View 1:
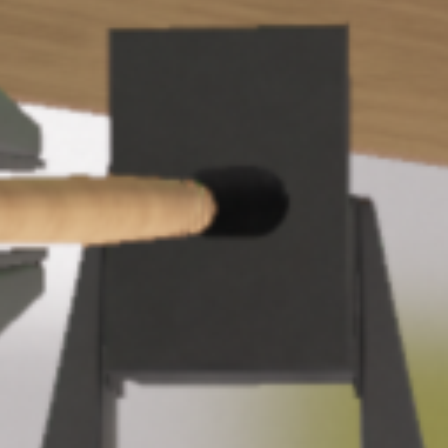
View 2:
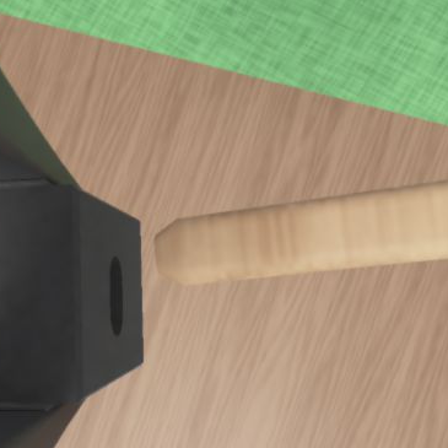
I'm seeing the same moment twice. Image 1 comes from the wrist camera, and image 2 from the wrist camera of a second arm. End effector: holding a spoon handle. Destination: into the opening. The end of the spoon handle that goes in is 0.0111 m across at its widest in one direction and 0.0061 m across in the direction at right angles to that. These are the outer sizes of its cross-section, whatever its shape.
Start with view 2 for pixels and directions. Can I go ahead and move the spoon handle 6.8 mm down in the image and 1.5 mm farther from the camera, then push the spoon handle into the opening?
No. Tilt the spoon handle's back end 4 degrees down in the image and 8 degrees farther from the camera, pivoting on its leading end. Then make that move, and slide it straight in.
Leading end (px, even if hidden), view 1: (172, 207)
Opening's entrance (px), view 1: (233, 202)
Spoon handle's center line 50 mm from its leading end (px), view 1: (78, 209)
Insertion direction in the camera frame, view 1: [0.09, 0.16, 0.98]
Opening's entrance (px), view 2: (116, 296)
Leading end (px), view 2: (158, 254)
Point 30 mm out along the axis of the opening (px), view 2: (297, 292)
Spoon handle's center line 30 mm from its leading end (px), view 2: (349, 231)
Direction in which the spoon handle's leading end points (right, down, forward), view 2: [-0.93, 0.11, 0.36]
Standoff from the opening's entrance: 7.8 mm
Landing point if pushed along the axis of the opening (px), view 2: (113, 256)
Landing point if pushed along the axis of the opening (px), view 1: (178, 216)
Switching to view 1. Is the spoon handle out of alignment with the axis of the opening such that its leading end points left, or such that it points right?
Right
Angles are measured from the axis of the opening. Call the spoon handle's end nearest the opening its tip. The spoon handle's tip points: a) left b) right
b
